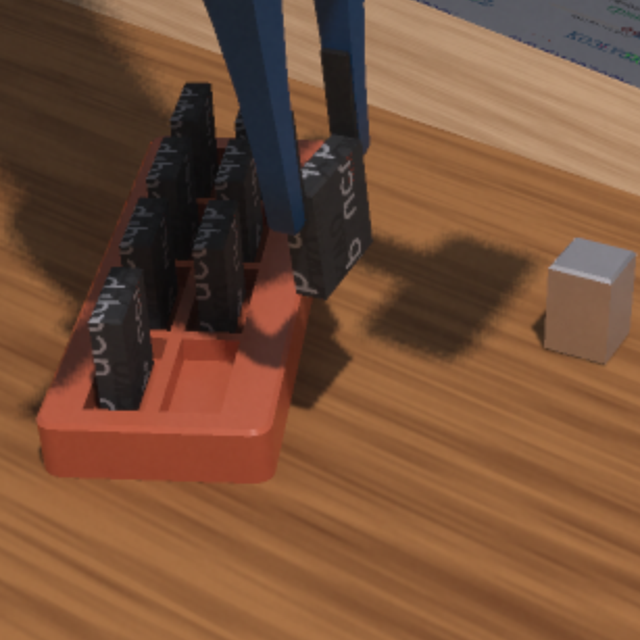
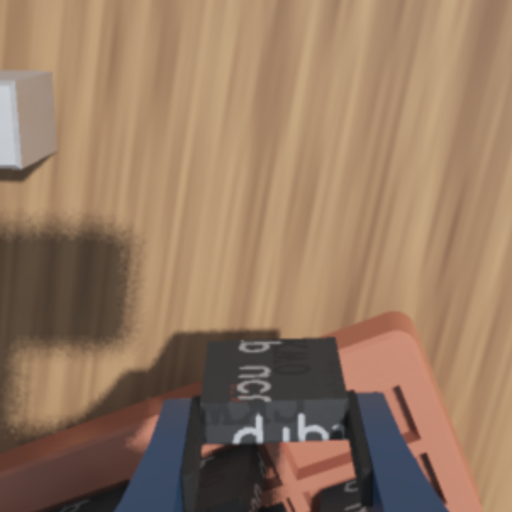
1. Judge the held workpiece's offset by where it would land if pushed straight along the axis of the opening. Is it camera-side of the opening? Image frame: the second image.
Yes.
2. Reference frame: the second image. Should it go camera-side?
No.
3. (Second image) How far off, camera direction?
27 mm too close to the camera.
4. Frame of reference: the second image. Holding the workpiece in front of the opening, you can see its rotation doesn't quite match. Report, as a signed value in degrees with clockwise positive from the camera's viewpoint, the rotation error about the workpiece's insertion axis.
+21 degrees
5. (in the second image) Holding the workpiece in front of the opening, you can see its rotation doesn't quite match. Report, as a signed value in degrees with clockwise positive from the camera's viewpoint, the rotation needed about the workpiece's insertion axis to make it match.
-21 degrees
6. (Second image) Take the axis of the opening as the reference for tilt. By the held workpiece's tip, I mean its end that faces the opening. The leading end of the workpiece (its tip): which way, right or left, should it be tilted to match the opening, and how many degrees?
Right, 6°
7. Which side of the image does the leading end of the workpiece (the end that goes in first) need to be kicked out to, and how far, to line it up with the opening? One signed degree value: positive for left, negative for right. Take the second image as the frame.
-6°
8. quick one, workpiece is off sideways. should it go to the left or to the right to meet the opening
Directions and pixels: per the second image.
to the right
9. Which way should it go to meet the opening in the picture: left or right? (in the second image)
Right
